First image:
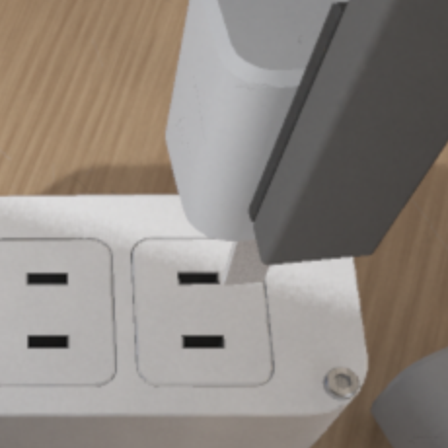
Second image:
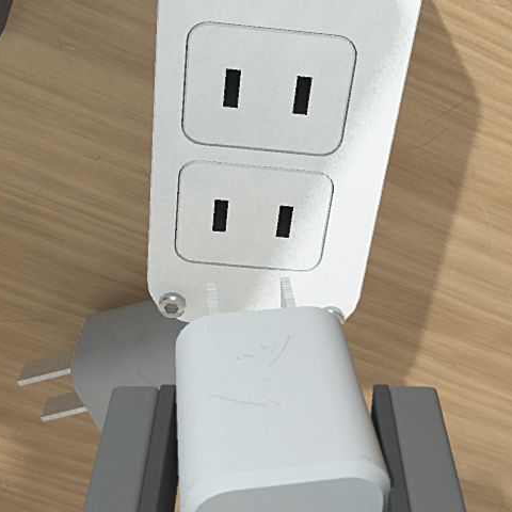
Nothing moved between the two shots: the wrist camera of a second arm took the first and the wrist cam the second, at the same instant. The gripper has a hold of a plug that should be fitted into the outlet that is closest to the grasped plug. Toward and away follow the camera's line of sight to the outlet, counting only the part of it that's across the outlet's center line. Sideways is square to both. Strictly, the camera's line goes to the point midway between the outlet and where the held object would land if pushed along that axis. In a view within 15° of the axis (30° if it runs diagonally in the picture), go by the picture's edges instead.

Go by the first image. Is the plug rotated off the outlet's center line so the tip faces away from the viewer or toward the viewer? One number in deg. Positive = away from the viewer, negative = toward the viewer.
-6.9
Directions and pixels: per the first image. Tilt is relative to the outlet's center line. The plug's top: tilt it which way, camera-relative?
Toward the camera.
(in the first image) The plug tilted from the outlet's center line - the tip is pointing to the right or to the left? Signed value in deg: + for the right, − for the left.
+3.2
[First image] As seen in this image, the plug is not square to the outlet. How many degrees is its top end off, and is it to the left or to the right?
3.2 degrees, to the left
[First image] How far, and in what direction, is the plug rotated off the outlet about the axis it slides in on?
6.3 degrees counterclockwise
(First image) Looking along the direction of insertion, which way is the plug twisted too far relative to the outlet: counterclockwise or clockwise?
counterclockwise
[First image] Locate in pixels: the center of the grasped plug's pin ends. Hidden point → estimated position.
(233, 249)
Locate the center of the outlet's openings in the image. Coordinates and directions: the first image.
(200, 309)
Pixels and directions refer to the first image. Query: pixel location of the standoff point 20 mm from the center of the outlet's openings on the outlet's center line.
(223, 252)
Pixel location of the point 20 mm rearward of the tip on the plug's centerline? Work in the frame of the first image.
(260, 160)
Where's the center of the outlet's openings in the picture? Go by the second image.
(252, 218)
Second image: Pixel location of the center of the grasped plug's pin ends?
(248, 293)
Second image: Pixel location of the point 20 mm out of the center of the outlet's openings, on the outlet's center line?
(249, 282)
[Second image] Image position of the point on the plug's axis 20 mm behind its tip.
(261, 377)
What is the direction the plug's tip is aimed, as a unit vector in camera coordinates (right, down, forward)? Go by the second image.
[-0.13, -0.49, 0.86]
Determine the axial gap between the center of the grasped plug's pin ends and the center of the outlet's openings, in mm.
21
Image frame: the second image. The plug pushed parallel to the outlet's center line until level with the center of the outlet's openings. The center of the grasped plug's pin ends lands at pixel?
(251, 224)
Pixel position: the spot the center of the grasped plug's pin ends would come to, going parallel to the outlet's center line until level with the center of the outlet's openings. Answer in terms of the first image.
(208, 309)
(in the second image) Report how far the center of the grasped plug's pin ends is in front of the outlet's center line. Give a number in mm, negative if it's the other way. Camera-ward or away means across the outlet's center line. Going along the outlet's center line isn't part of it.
-1
